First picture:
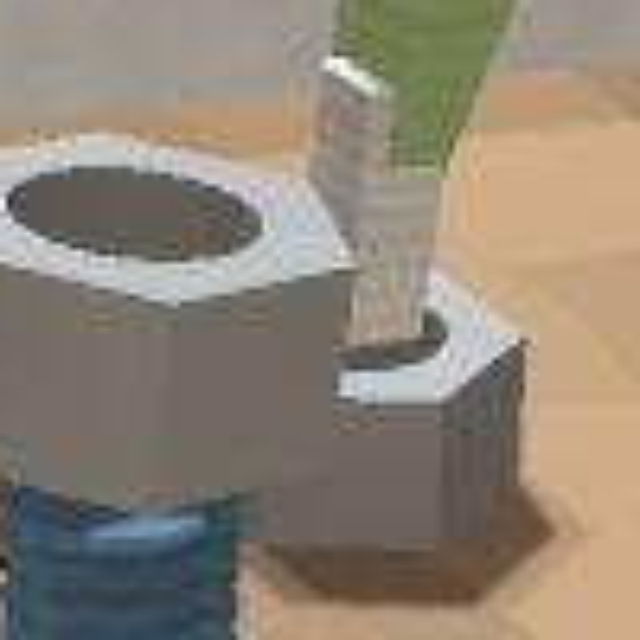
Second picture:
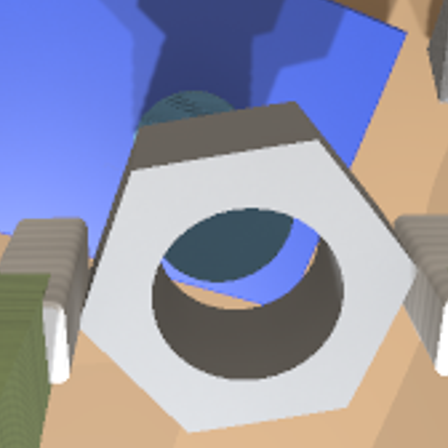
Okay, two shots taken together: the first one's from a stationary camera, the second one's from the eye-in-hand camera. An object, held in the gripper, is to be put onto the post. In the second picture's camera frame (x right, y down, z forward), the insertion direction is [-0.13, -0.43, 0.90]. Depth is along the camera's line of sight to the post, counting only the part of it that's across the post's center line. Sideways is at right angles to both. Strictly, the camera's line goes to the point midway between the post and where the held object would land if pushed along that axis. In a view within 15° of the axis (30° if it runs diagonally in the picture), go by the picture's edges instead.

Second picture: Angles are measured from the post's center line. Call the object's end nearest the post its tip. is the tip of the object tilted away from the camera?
yes
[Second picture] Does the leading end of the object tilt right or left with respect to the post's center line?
right
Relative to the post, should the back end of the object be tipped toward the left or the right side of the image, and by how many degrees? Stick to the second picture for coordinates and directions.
Toward the right side, 6 degrees
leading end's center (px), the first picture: [109, 415]
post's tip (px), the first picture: [118, 482]
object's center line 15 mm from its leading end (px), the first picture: [128, 266]
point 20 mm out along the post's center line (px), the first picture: [122, 289]
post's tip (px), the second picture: [223, 217]
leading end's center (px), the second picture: [238, 236]
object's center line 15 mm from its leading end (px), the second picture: [245, 280]
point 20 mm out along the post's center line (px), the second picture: [247, 271]
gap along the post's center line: 7.2 mm
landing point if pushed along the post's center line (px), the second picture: [229, 219]
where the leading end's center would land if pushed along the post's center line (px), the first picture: [108, 484]
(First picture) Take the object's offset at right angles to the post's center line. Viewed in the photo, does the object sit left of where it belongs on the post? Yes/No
Yes
